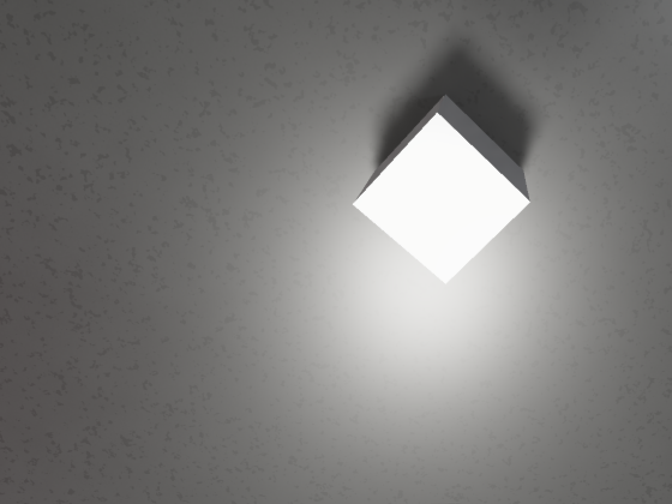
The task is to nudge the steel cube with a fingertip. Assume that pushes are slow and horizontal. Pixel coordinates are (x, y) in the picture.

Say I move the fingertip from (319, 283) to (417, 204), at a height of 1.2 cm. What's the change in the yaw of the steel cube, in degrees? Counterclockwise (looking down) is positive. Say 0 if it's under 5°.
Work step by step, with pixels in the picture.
In the picture, it goes mostly right.
The center of mass is at (445, 186). Projected to the push's height, it's at (446, 180).
The push's line passes through the center of mass.
Pushing right, through the center of mass, slides it with almost no turn.
Answer: 0
